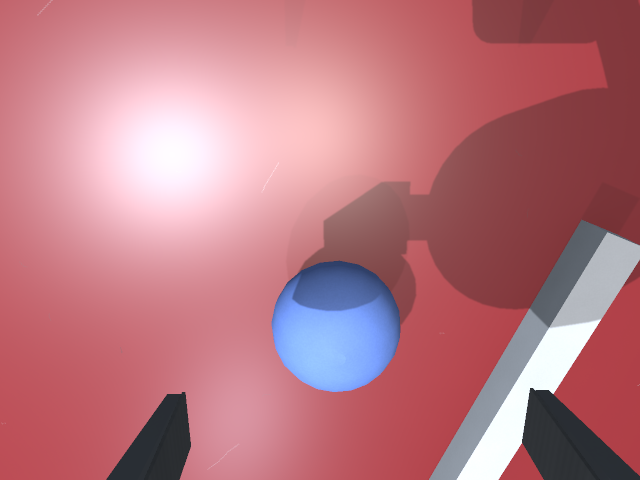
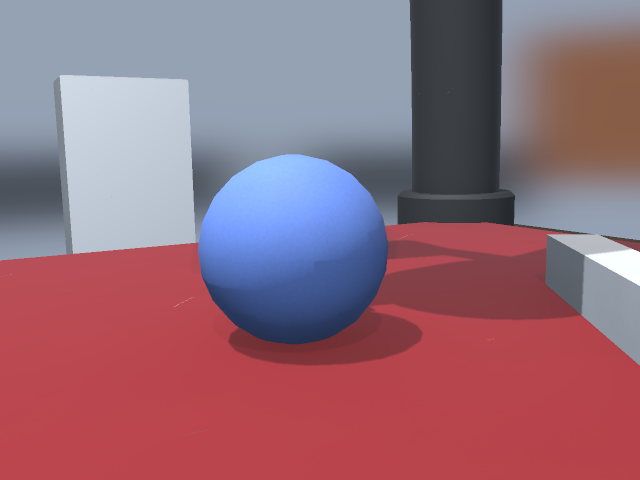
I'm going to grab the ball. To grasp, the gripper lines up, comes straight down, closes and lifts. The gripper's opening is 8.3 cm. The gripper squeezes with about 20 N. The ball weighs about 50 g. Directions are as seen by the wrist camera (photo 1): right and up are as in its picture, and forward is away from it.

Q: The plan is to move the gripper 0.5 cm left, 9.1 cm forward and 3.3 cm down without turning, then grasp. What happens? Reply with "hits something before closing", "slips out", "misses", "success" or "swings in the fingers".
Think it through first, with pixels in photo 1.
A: Open fingertips: [234, 415] and [423, 413]
Their height above the table: 3.3 cm
Way in: clear.
Between the pads: nothing. They close 0.6 cm to the side of it.
Answer: misses
